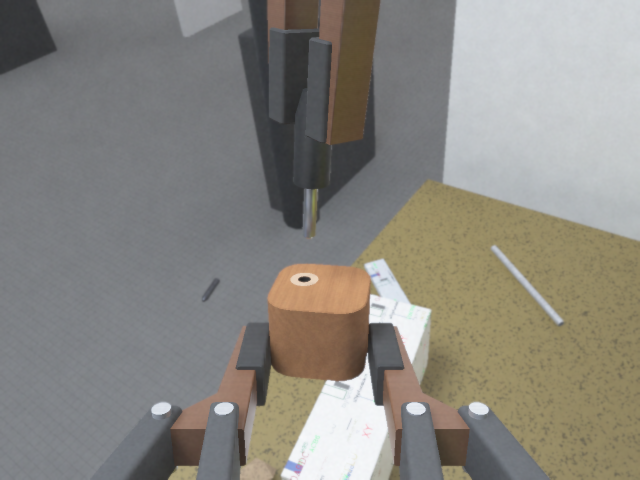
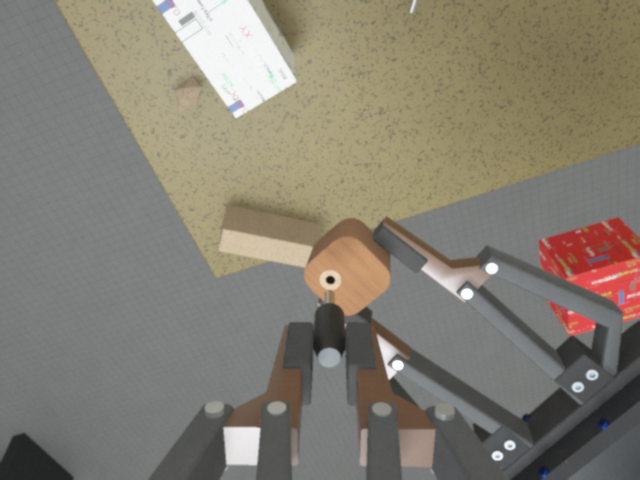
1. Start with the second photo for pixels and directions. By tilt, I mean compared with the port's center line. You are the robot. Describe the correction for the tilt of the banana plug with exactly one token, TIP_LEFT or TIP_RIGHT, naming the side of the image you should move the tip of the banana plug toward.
TIP_RIGHT
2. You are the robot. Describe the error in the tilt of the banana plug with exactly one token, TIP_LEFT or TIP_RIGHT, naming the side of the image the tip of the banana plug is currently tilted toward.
TIP_LEFT
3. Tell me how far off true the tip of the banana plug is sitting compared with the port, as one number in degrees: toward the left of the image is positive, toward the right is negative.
6°
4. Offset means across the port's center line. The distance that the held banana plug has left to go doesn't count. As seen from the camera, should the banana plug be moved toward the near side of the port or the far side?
far
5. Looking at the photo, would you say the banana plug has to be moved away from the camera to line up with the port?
Yes
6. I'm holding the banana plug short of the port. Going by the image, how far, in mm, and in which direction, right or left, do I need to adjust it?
1.0 mm, left
